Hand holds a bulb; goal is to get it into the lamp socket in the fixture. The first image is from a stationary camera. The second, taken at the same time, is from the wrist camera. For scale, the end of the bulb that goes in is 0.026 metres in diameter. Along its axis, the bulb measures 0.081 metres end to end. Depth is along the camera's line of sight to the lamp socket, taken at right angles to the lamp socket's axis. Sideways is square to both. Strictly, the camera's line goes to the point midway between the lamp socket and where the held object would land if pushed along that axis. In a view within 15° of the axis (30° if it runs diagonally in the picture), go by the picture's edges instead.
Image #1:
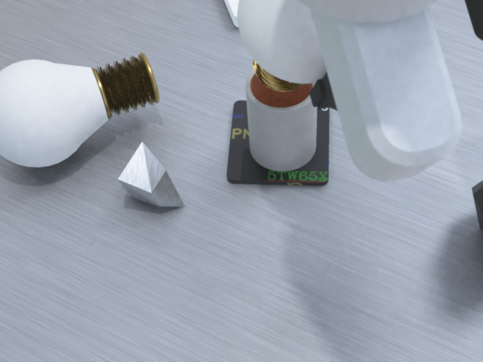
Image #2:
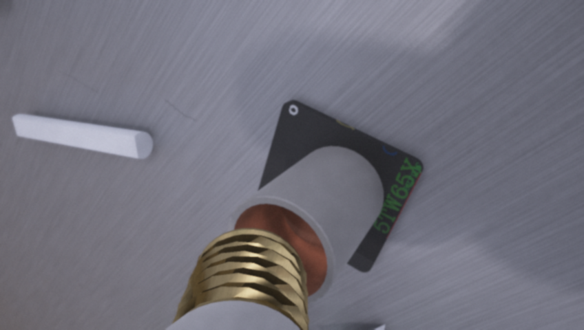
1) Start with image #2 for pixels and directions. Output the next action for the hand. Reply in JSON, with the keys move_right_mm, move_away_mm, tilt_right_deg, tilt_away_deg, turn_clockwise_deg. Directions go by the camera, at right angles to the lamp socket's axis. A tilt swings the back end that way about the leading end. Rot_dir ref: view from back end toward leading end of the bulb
{"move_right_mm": 1.0, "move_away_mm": 0.1, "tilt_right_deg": -20, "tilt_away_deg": 20, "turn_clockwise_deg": 0}
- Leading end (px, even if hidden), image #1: (282, 64)
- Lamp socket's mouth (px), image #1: (281, 84)
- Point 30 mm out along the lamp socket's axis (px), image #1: (280, 33)
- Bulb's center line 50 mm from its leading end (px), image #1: (302, 21)
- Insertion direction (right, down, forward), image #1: [0.05, 0.61, 0.79]
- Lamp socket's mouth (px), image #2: (277, 252)
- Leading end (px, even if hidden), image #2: (250, 274)
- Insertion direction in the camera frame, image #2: [0.46, -0.33, 0.82]
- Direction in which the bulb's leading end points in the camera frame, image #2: [0.00, -0.33, 0.94]
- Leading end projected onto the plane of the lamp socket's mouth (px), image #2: (275, 249)
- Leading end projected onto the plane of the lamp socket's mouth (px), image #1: (282, 82)

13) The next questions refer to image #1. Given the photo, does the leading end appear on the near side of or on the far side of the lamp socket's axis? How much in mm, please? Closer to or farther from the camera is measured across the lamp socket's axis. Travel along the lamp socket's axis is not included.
Far side, 1 mm

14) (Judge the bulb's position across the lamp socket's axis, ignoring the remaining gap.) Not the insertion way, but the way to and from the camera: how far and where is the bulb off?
1 mm too far from the camera

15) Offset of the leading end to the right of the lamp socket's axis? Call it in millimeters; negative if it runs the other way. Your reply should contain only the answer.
0

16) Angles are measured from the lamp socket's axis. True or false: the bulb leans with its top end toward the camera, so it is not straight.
True
